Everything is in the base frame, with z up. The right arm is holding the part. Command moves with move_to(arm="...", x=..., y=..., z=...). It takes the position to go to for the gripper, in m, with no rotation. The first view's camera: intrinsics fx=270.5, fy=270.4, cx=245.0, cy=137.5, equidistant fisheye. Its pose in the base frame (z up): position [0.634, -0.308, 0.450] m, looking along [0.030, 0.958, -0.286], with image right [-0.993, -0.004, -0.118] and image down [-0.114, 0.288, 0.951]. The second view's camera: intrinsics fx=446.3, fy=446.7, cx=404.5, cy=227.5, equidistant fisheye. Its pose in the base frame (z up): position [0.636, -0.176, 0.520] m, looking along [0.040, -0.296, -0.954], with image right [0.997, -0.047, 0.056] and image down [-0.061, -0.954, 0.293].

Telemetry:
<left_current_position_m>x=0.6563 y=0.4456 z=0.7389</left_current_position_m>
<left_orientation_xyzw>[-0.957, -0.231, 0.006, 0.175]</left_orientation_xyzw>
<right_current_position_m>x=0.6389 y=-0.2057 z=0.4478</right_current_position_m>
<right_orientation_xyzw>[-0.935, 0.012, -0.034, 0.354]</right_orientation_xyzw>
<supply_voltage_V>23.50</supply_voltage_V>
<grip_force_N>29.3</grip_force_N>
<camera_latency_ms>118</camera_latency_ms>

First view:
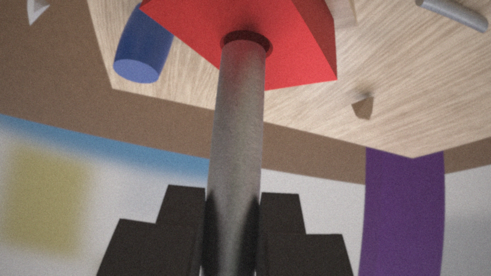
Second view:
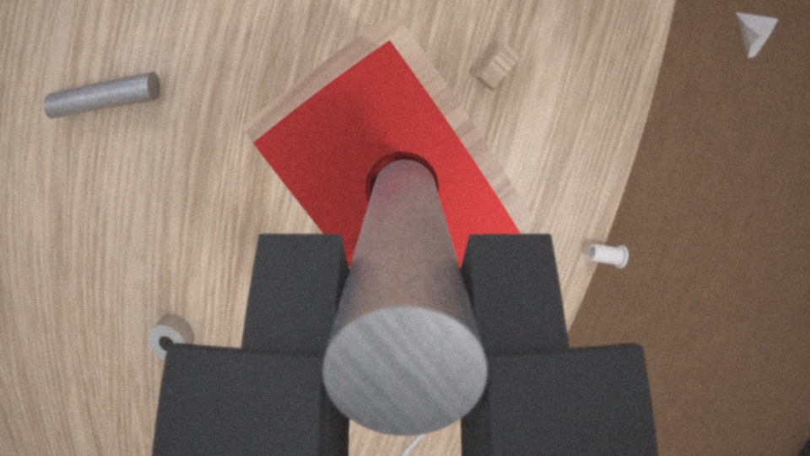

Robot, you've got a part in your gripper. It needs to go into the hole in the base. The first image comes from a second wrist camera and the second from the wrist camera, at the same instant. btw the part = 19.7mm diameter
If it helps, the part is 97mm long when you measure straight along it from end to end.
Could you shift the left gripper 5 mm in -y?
move_to(arm="left", x=0.6563, y=0.4406, z=0.7389)

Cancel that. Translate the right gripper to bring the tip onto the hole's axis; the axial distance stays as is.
move_to(arm="right", x=0.6382, y=-0.2058, z=0.4478)
